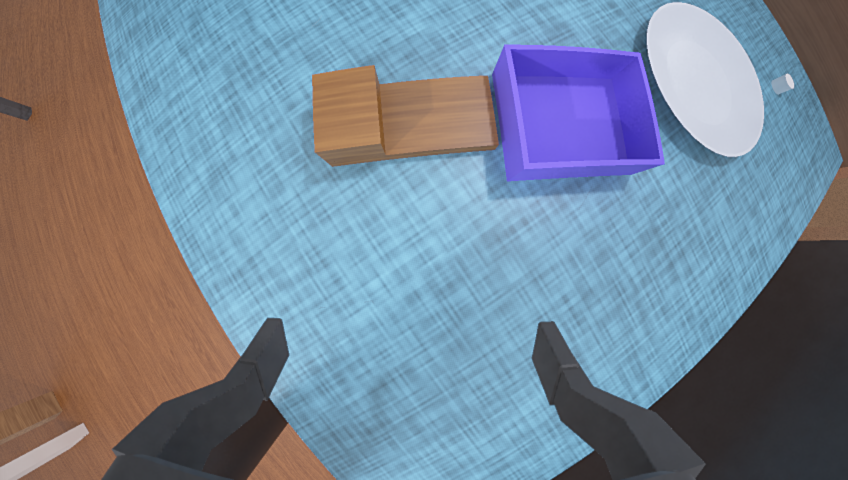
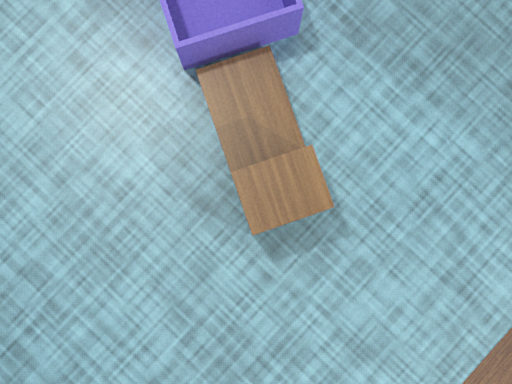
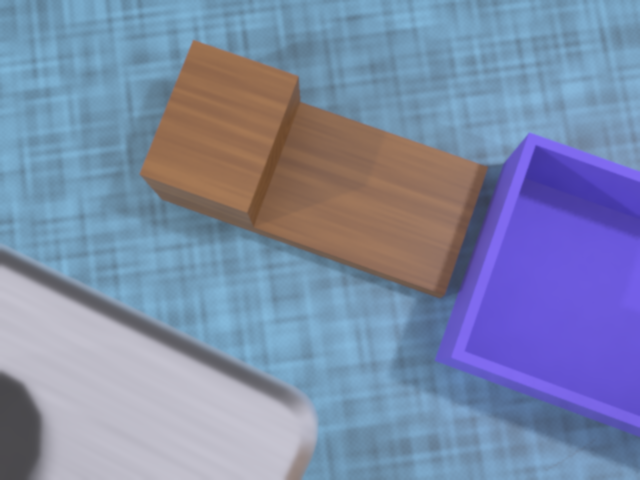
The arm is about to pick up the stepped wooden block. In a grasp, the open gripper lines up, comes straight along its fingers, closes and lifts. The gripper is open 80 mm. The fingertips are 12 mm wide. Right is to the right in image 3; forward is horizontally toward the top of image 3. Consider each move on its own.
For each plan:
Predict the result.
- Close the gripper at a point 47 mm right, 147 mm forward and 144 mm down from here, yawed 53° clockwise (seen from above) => It slips out as the fingers close.
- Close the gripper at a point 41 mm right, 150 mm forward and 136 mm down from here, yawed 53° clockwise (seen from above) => It slips out as the fingers close.
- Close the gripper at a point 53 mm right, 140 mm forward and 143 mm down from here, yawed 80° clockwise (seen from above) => The fingers miss it, and close on air.
